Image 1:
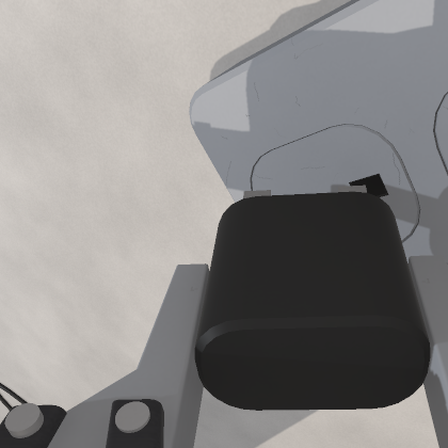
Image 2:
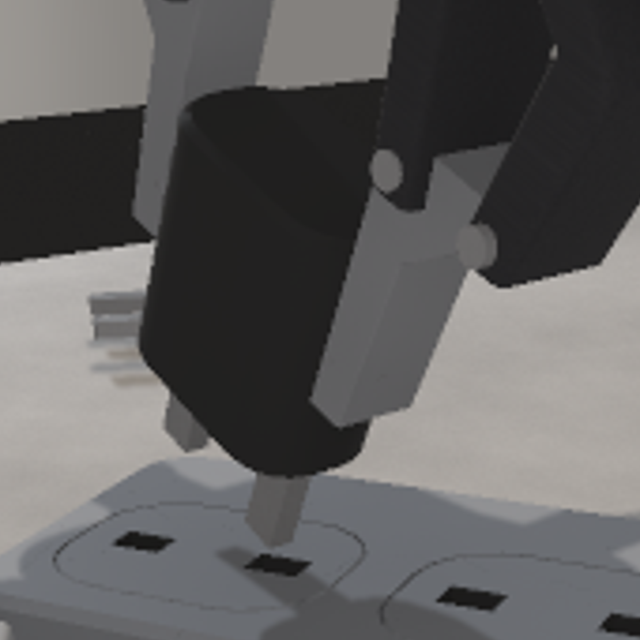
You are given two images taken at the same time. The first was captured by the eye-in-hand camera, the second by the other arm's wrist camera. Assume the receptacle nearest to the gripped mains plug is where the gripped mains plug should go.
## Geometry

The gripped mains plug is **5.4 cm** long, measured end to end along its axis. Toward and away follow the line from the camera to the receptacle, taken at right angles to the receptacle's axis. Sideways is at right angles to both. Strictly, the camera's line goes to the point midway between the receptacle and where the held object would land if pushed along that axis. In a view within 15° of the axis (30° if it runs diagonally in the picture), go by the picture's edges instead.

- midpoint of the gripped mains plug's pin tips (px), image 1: [304, 194]
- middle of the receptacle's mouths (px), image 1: [329, 199]
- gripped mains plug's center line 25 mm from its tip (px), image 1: [306, 259]
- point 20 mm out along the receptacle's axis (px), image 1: [297, 243]
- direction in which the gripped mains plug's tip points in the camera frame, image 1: [0.05, -0.62, 0.78]
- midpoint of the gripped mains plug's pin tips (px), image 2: [225, 485]
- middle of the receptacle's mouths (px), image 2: [209, 553]
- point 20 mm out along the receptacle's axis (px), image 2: [203, 420]
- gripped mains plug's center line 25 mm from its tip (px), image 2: [260, 347]
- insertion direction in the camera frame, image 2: [0.04, 0.91, 0.42]
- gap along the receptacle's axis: 8.1 mm
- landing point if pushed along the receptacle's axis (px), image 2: [227, 537]
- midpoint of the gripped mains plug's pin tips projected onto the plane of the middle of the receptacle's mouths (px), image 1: [317, 178]
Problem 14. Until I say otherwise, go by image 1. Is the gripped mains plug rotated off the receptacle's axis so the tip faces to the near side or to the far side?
far side
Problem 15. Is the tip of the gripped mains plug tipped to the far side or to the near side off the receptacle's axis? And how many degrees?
13° to the far side
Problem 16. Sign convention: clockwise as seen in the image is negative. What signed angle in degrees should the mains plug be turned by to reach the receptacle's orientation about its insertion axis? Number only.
27
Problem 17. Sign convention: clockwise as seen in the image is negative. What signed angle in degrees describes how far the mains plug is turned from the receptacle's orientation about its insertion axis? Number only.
-27
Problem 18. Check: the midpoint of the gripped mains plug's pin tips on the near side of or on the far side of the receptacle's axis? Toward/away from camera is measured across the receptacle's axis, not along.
near side
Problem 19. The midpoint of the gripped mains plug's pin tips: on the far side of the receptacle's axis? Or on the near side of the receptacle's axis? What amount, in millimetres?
2.8 mm to the near side
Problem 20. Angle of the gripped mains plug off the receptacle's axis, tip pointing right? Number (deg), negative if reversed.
-20
